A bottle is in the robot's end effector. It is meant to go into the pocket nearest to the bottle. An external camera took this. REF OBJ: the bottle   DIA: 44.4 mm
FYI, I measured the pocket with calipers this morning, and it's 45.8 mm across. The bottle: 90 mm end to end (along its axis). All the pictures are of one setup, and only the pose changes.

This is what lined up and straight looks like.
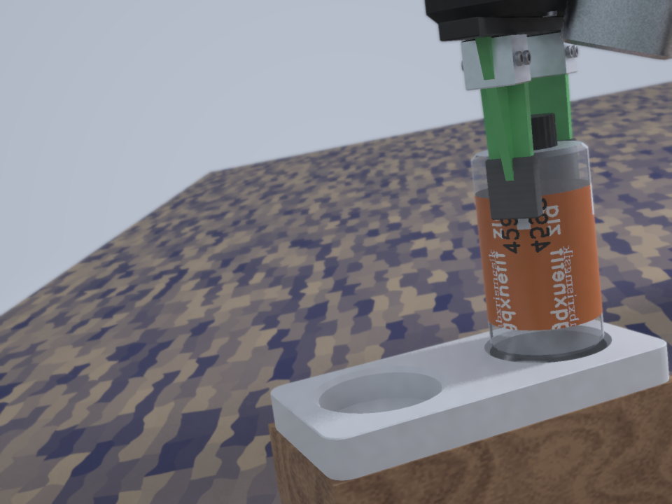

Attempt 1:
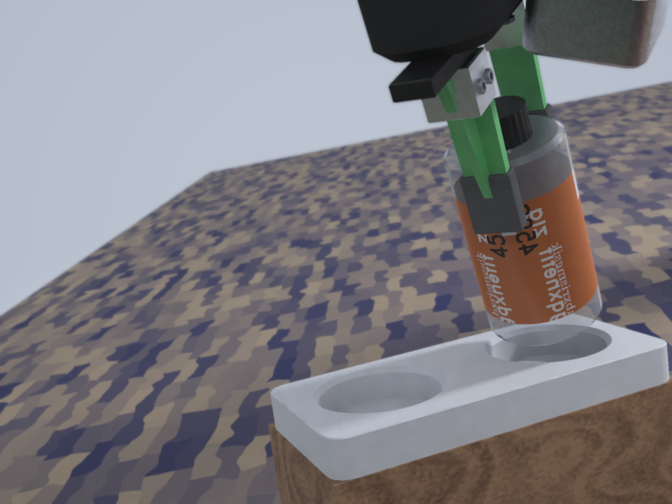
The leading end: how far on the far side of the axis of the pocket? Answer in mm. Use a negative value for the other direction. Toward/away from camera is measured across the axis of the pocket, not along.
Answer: 0.5
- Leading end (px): (545, 315)
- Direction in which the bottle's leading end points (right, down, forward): [0.30, 0.85, 0.43]

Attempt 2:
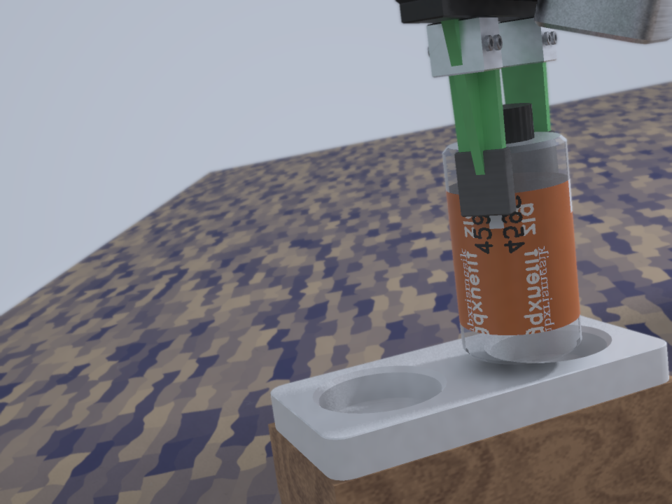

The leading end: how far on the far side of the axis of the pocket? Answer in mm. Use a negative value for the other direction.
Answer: -21.1
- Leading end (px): (521, 345)
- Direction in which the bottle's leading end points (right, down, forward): [0.13, 0.97, 0.20]

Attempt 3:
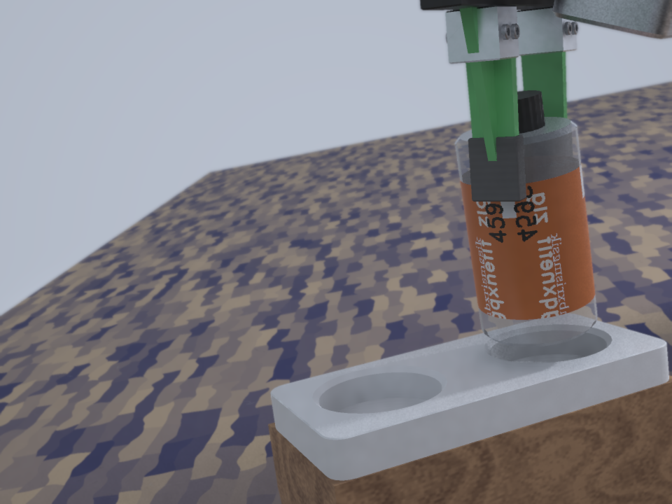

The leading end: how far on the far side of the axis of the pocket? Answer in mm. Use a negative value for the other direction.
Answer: -8.7
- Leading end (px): (539, 325)
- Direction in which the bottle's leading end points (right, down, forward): [0.17, 0.95, 0.26]

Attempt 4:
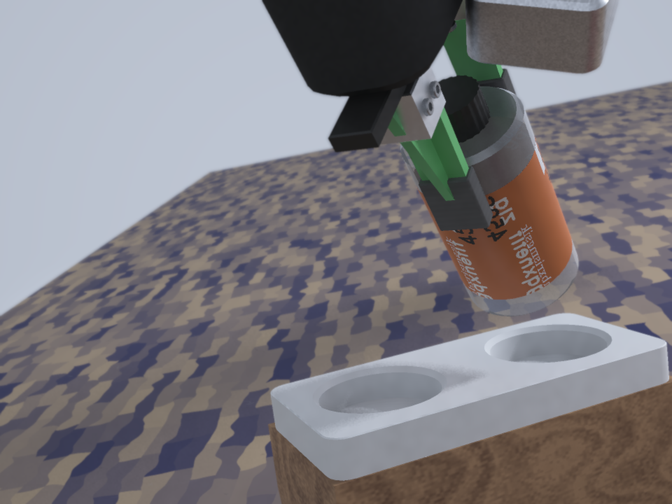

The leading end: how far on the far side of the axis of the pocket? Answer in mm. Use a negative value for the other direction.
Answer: -2.7
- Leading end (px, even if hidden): (523, 275)
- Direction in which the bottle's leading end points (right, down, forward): [0.40, 0.69, 0.60]

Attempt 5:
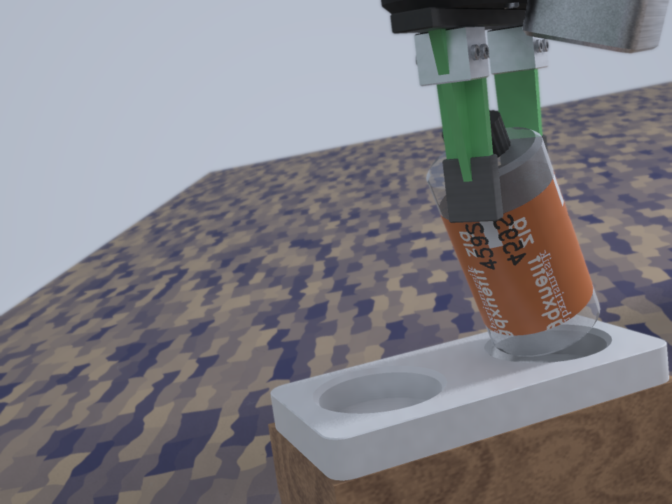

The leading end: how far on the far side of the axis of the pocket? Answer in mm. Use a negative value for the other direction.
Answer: -0.1
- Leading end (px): (545, 325)
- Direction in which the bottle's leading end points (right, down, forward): [0.39, 0.84, 0.38]

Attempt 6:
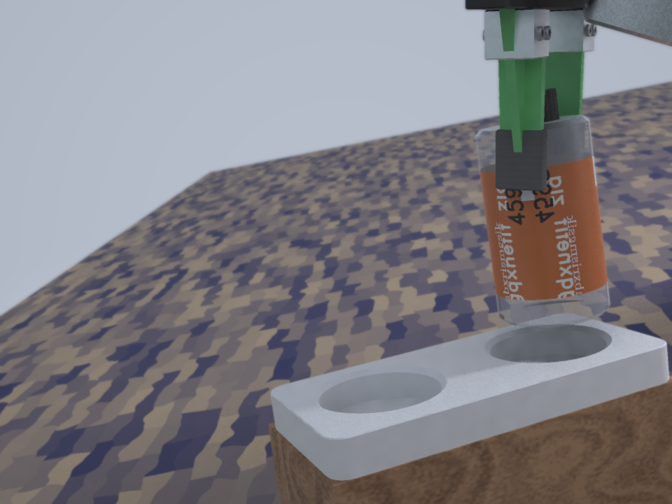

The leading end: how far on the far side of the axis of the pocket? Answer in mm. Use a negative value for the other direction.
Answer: 9.9
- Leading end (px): (554, 313)
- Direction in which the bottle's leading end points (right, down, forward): [0.15, 0.98, 0.16]

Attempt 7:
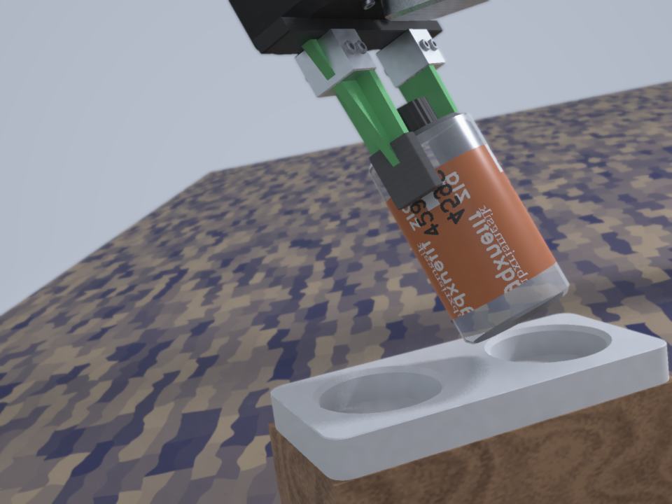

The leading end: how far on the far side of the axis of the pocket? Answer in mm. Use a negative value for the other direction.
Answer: -21.6
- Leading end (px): (519, 317)
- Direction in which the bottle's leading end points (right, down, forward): [0.49, 0.87, -0.08]
